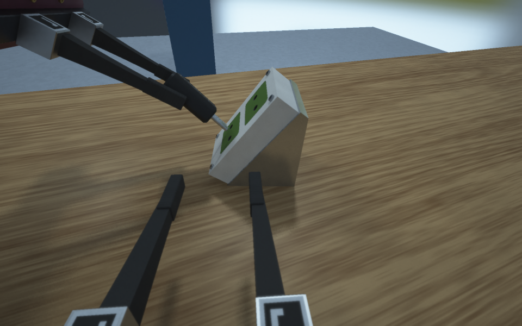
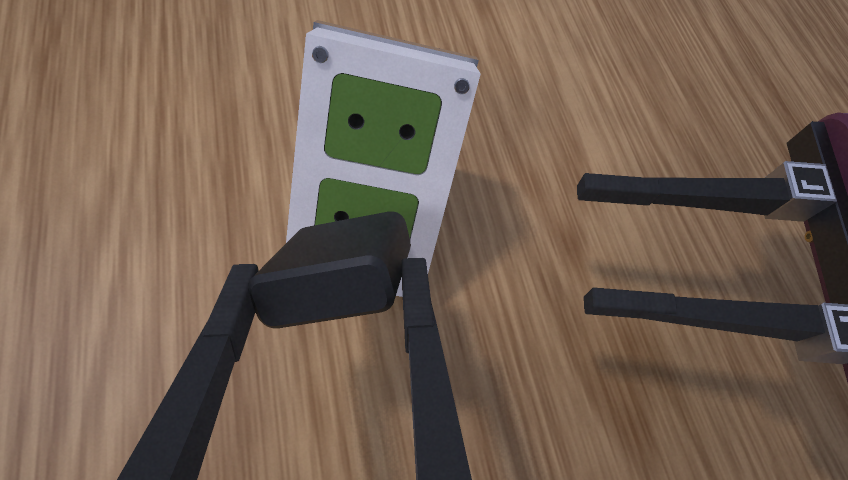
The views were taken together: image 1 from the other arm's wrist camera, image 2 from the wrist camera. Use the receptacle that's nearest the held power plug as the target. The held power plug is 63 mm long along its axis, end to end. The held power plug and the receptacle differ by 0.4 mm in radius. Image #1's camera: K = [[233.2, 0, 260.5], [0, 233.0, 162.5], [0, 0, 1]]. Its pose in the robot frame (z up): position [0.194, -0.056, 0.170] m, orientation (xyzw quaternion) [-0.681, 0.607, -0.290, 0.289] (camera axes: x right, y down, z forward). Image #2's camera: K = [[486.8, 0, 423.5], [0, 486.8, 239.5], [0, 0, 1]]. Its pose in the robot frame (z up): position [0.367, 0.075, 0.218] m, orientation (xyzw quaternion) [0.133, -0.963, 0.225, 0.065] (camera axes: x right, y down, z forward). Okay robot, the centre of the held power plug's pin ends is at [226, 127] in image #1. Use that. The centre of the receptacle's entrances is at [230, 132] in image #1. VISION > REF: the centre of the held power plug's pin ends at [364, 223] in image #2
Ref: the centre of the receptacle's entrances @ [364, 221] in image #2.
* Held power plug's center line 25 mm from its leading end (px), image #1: [205, 109]
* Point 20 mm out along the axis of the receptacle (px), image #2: [360, 246]
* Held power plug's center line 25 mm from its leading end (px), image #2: [349, 246]
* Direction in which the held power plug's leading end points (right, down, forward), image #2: [0.08, -0.35, 0.93]
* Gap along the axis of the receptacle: 6 mm
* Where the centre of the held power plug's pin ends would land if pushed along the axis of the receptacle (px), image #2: [365, 217]
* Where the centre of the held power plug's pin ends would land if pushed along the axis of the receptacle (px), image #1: [231, 131]
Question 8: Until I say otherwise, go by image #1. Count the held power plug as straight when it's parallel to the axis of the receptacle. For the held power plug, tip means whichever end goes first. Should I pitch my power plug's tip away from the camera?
Yes.
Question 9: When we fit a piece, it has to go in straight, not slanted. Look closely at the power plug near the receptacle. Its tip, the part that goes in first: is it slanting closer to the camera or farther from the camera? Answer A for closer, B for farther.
A
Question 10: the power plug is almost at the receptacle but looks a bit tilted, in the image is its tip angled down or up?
its tip is angled down.
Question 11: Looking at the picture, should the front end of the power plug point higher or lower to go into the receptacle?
higher
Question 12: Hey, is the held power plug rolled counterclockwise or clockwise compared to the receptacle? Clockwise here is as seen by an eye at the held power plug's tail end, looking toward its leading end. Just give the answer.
Counterclockwise
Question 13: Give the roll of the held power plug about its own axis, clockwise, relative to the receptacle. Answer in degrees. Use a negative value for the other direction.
-25
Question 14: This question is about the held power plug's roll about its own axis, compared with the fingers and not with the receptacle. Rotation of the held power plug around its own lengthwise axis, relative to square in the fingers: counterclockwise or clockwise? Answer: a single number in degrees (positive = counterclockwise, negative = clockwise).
12
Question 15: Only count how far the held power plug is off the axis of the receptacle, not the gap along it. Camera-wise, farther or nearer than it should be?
Nearer
